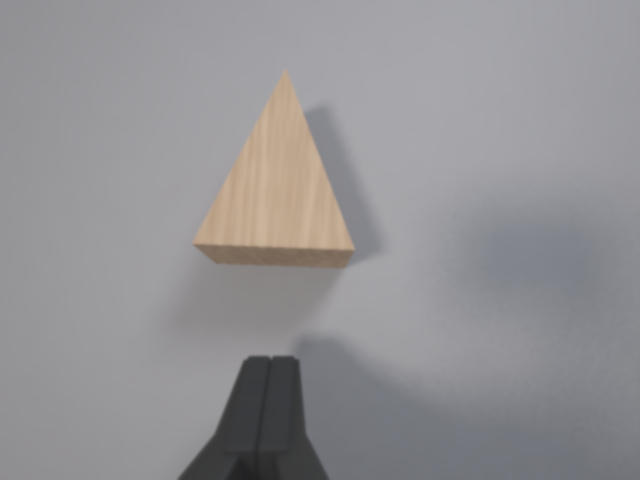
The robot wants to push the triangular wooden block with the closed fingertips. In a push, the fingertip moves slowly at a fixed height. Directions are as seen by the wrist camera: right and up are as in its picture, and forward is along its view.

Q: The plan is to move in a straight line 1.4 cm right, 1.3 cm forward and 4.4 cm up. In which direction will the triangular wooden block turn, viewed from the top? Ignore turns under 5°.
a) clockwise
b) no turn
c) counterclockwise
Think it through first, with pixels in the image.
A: The push goes from [272, 391] to [322, 238].
In the image, it goes mostly up.
The center of mass is at [281, 198]. Projected to the push's height, it's at [280, 193].
The push's line passes right of the center of mass.
Pushing up, right of the center of mass, turns it counterclockwise.
Answer: c
